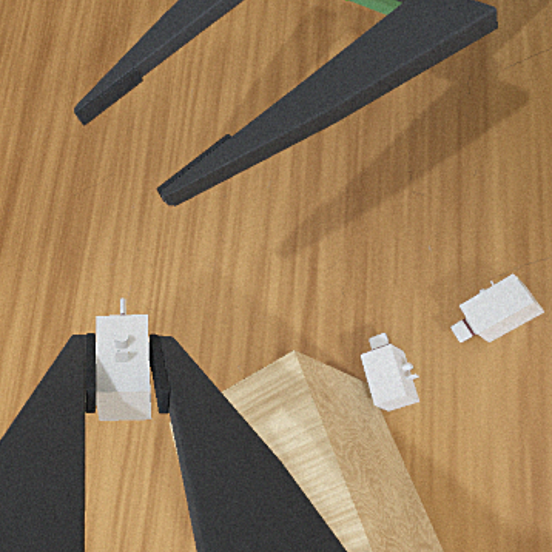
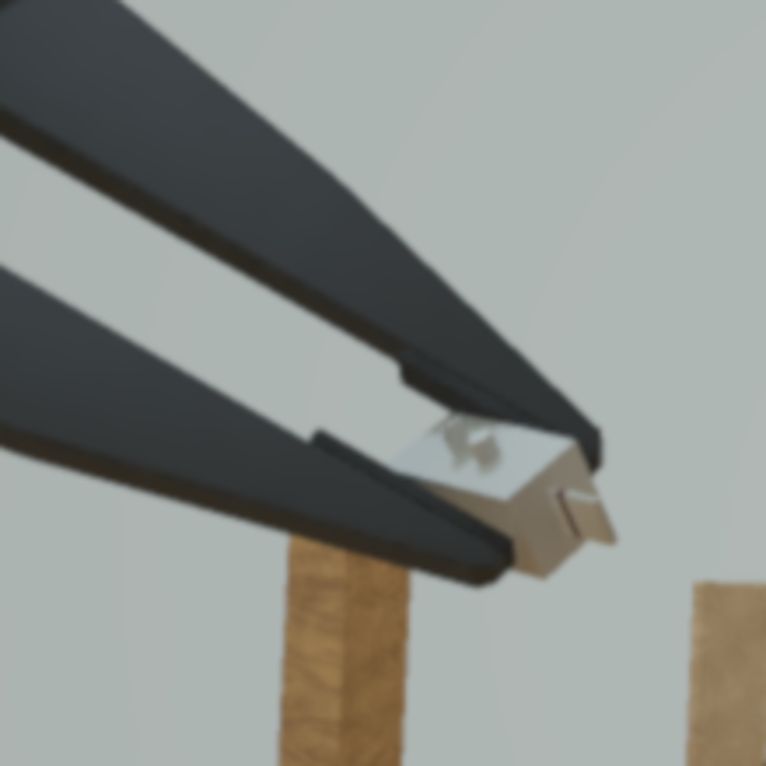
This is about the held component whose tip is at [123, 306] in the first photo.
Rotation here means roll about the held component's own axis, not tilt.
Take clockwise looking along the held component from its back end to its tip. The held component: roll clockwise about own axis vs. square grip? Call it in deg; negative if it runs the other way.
-6
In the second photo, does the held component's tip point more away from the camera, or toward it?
Toward
